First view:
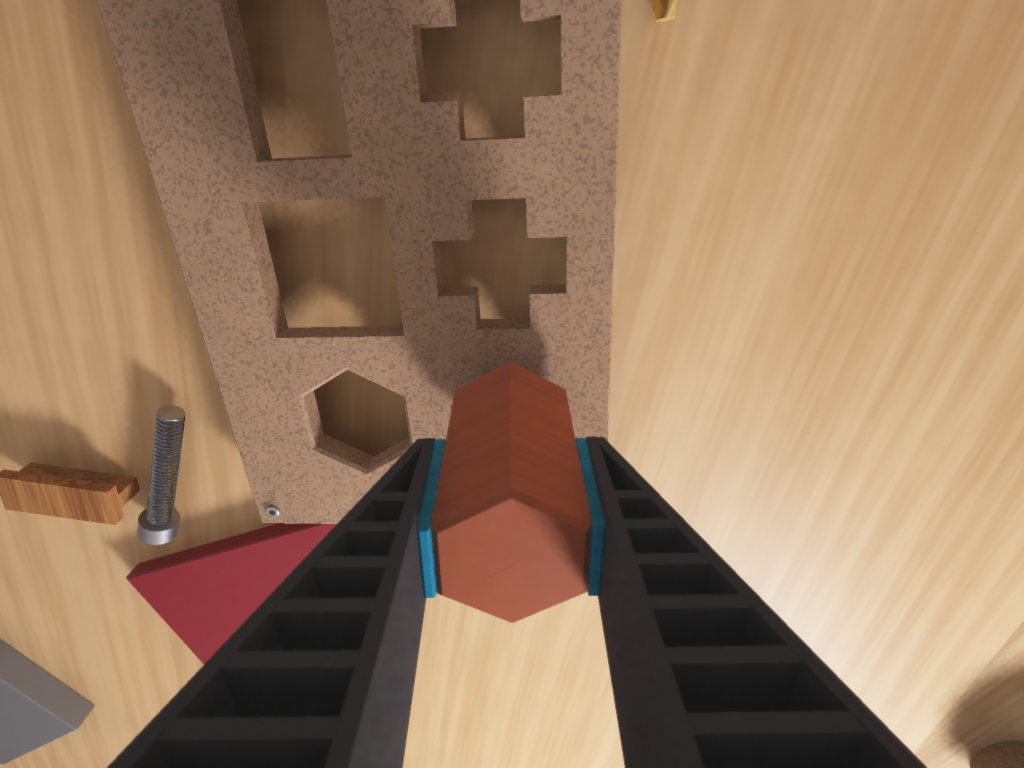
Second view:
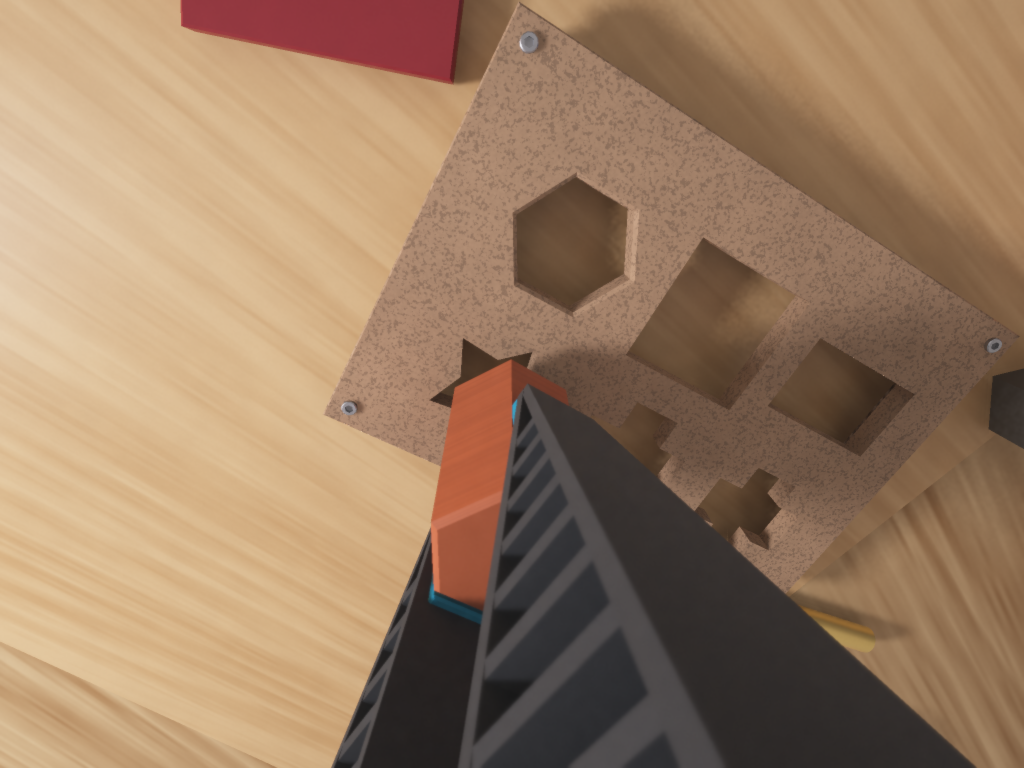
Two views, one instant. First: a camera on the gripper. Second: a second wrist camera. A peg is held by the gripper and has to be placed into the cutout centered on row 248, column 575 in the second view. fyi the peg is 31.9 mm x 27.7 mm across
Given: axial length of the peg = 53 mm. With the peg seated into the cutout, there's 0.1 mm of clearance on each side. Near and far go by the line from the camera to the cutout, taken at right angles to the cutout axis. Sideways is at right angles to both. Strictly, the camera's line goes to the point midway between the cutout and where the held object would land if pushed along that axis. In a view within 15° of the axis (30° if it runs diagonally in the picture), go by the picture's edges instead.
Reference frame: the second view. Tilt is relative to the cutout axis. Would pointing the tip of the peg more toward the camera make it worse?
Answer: Yes
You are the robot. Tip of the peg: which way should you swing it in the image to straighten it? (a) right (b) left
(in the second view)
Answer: b
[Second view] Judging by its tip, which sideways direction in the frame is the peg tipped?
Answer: Right
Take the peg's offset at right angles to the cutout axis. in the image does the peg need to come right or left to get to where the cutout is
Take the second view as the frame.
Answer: right
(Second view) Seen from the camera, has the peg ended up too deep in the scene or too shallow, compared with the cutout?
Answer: Too deep
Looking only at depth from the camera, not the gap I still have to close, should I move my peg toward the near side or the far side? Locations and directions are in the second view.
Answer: Toward the near side.
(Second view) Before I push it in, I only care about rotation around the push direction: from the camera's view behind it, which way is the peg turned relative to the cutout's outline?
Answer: Clockwise
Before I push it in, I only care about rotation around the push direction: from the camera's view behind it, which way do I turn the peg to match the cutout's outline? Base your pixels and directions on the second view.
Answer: Counterclockwise
